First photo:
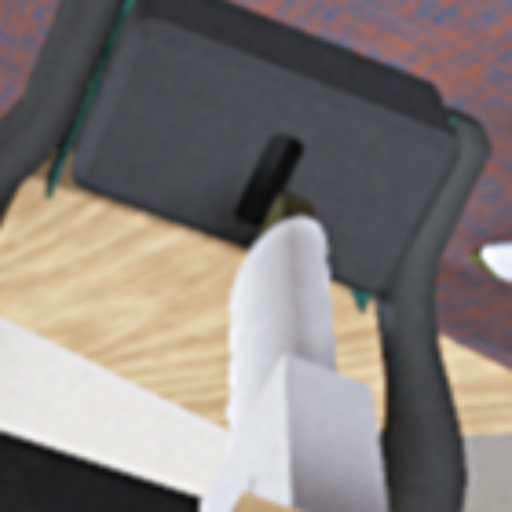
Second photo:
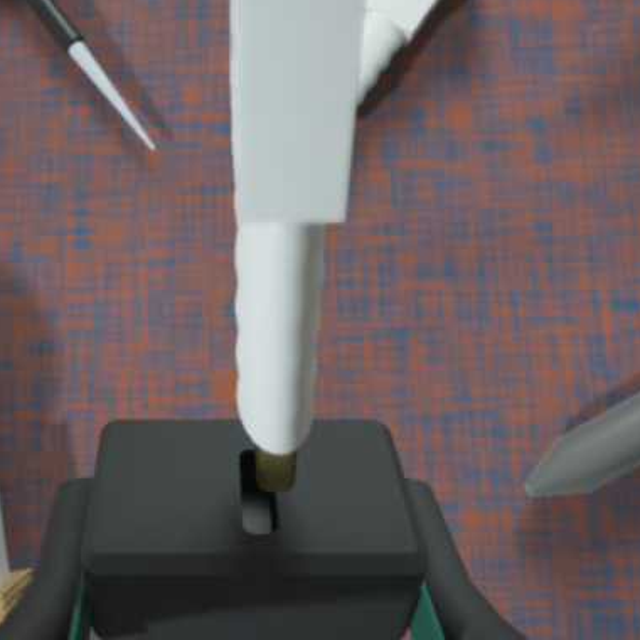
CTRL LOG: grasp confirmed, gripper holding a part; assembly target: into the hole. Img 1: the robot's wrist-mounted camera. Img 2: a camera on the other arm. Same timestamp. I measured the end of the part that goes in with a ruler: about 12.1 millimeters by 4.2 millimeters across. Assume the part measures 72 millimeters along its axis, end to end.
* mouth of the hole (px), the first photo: (269, 180)
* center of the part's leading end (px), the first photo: (276, 238)
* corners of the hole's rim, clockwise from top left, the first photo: (273, 129), (308, 143), (264, 230), (230, 217)
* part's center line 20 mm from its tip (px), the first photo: (280, 339)
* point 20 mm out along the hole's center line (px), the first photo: (278, 271)
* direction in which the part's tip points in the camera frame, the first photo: [0.02, -0.39, 0.92]
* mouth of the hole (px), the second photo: (257, 488)
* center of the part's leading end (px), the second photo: (272, 449)
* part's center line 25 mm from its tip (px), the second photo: (278, 277)
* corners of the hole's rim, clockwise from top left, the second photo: (238, 449), (271, 449), (280, 533), (243, 533)
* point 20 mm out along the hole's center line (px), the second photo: (266, 374)
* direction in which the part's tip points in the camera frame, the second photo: [0.04, 0.84, 0.54]
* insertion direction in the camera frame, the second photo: [0.00, 0.84, 0.54]
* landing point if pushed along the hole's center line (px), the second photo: (268, 500)
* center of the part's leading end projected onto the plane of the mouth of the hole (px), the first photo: (272, 196)
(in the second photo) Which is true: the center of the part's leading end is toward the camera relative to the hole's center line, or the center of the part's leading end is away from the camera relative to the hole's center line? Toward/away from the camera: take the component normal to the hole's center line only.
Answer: toward
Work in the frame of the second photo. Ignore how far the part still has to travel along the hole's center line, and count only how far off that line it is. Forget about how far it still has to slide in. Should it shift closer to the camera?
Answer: No
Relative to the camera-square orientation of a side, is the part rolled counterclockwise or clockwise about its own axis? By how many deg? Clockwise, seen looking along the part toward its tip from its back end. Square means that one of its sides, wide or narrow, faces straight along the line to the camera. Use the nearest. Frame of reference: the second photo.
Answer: counterclockwise, 6°
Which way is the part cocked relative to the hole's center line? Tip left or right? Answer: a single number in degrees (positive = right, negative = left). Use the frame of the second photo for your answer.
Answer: 2
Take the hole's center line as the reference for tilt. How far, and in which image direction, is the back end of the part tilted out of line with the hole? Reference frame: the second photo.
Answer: 2° to the left
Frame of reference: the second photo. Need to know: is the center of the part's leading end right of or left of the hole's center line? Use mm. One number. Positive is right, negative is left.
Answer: 1.4
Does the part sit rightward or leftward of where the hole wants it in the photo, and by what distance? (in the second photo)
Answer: Rightward, 1.4 mm
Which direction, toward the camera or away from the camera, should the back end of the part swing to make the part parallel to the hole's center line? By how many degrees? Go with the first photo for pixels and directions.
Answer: away, 1°
